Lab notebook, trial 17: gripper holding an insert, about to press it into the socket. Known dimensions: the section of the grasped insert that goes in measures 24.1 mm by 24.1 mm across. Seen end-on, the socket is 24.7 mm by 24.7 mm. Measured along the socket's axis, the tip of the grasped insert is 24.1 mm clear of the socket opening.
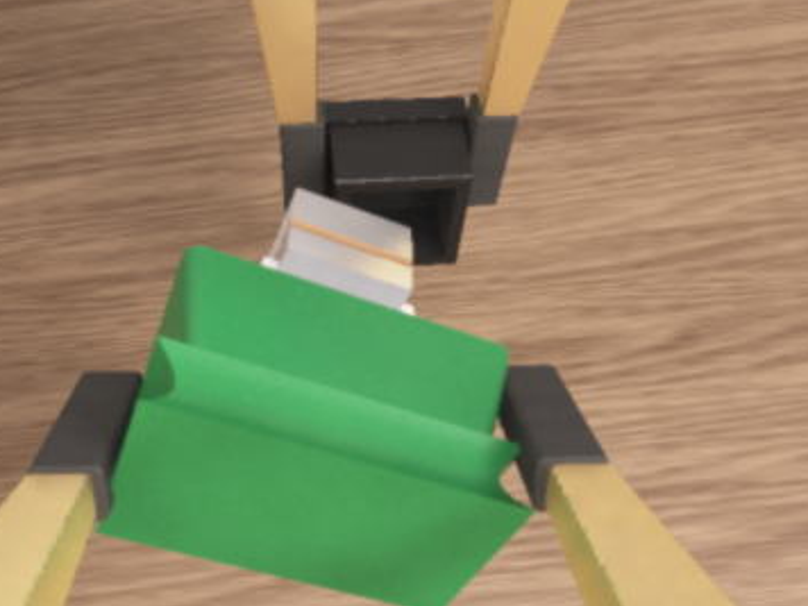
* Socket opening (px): (400, 226)
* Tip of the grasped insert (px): (333, 251)
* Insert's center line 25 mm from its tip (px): (326, 332)
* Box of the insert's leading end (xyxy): [263, 188, 407, 306]
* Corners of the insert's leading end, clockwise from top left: (299, 188), (407, 226), (363, 306), (263, 273)
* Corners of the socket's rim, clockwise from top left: (350, 192), (456, 188), (444, 256), (348, 261)
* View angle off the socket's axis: 49°
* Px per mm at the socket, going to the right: 4.1
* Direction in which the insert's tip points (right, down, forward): [0.03, -0.69, 0.72]
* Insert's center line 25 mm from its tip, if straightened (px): (342, 352)
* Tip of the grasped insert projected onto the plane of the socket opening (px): (325, 167)

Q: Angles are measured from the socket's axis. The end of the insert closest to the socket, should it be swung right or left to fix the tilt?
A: It should be swung left.

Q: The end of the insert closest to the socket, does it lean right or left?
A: It leans right.

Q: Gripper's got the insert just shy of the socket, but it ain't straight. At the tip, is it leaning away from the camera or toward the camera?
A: Away

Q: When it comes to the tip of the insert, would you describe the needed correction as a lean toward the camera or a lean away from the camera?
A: Toward

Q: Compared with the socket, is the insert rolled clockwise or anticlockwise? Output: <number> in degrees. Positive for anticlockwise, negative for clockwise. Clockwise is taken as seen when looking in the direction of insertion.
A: -21

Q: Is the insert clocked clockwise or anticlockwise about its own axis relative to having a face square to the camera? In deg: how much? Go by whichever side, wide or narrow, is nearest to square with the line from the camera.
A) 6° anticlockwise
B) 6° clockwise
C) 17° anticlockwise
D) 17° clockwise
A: D

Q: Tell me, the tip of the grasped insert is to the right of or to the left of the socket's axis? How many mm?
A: 15.5 mm left

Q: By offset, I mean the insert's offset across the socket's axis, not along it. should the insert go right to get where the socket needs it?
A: yes

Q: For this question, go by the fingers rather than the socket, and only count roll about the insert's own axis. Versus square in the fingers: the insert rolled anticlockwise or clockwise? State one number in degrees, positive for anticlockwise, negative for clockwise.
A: -21

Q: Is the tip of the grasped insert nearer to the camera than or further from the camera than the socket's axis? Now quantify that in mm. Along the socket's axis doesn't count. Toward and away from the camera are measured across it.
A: 22.7 mm nearer

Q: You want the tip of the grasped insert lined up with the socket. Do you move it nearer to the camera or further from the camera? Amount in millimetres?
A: 22.7 mm further
